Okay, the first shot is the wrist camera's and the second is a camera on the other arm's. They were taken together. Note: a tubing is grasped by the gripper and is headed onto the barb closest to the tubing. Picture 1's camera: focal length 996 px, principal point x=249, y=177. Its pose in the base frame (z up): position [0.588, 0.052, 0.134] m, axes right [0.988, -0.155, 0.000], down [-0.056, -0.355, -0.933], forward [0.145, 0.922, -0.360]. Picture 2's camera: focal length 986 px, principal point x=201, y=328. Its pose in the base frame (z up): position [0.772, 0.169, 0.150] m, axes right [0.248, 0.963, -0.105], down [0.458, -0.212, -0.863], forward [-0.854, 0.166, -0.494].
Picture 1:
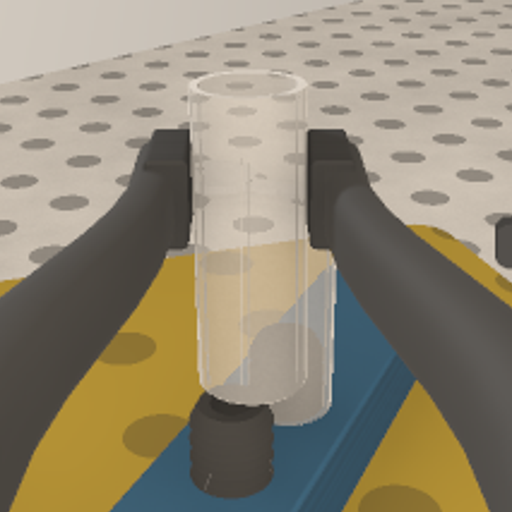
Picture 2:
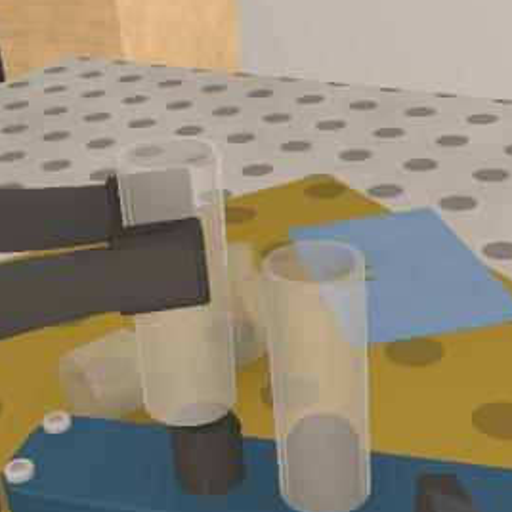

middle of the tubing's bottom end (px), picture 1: x=252, y=377
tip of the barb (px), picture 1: x=231, y=402
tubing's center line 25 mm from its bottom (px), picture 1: x=250, y=242
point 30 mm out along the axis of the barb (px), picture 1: x=230, y=247
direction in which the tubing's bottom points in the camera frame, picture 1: [0.02, 0.94, 0.33]
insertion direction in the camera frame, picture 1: [0.00, 0.93, 0.36]
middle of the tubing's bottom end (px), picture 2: x=190, y=401
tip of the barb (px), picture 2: x=203, y=416
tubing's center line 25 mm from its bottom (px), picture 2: x=180, y=288
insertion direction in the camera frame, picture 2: [0.10, 0.86, 0.49]
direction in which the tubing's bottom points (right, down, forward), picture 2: [0.07, 0.88, 0.48]
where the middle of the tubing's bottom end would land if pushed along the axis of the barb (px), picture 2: x=194, y=428
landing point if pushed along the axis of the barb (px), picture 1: x=252, y=410
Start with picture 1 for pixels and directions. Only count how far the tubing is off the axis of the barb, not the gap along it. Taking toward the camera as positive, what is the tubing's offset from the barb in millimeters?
2.3 mm
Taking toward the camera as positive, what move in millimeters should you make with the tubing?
-2.3 mm
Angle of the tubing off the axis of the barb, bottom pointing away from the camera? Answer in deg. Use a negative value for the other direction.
-2
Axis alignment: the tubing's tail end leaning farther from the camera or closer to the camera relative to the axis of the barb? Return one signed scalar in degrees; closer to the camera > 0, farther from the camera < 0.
-2
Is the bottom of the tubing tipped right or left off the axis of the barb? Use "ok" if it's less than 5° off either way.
ok
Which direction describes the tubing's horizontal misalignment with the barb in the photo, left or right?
Right
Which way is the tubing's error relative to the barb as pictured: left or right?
Right
